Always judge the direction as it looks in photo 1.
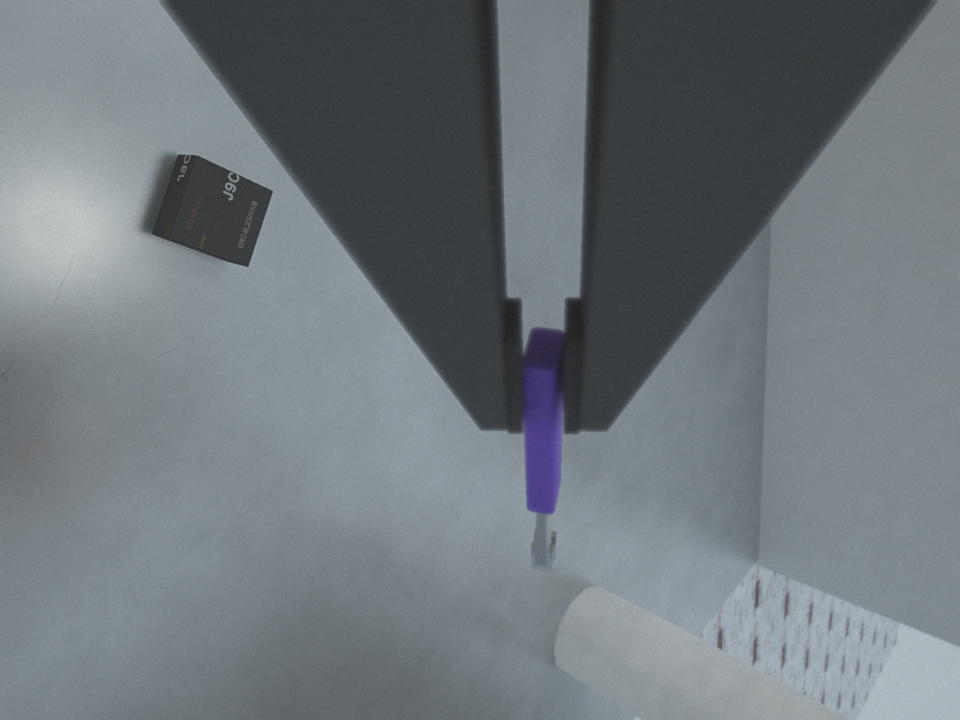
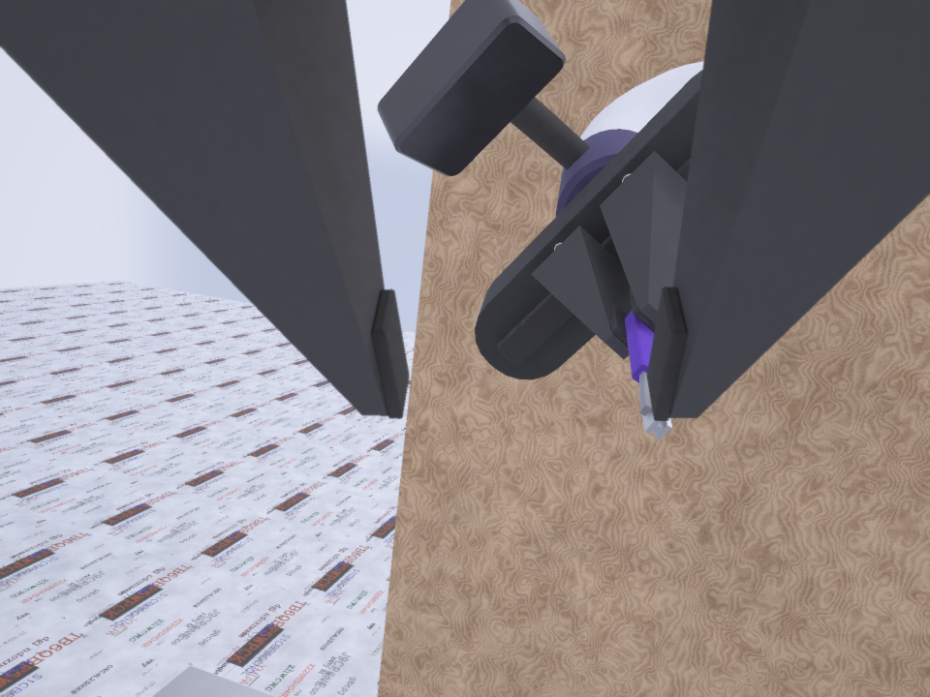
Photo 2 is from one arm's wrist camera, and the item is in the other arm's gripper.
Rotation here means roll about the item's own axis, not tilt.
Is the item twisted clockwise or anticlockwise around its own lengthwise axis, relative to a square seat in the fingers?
Clockwise
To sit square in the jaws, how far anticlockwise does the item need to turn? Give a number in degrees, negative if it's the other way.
10
